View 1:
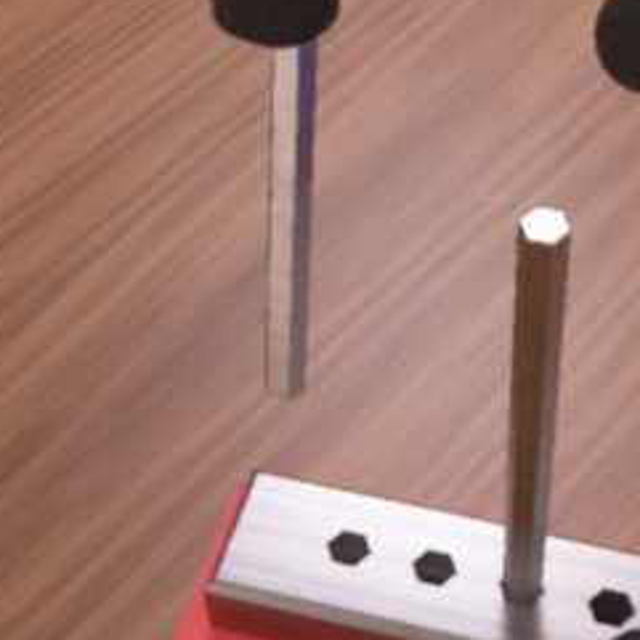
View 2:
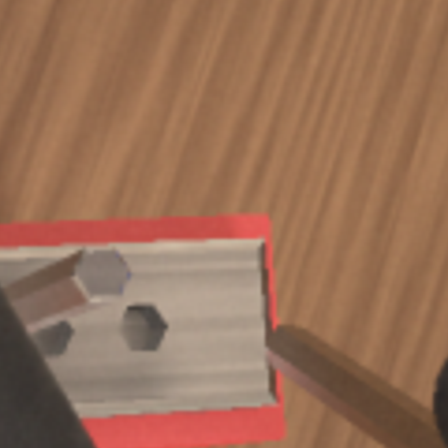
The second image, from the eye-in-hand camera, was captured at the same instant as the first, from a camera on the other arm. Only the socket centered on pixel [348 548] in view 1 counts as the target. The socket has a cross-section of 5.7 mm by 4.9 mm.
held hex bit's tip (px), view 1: (284, 390)
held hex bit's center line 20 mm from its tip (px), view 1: (289, 228)
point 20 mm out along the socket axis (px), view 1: (341, 444)
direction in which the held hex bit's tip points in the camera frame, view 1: [-0.04, 0.85, 0.52]
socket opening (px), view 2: (142, 327)
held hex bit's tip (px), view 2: (285, 345)
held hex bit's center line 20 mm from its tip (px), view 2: (366, 401)
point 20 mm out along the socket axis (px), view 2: (201, 309)
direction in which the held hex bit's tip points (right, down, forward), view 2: [-0.28, -0.32, 0.90]
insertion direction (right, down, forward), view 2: [-0.27, 0.00, 0.96]
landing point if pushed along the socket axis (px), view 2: (213, 361)
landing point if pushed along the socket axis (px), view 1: (297, 507)

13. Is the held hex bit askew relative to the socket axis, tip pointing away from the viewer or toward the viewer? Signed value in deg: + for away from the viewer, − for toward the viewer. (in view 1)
-18

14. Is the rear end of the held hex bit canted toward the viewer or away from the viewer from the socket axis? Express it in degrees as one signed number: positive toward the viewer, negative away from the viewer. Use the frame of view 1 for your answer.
-18

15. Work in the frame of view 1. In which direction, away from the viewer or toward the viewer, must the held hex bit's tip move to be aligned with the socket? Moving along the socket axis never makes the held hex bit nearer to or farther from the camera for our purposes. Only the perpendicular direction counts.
toward

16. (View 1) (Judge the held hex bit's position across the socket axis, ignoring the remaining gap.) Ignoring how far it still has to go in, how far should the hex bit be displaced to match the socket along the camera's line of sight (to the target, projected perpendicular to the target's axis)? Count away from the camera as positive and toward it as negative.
-7 mm
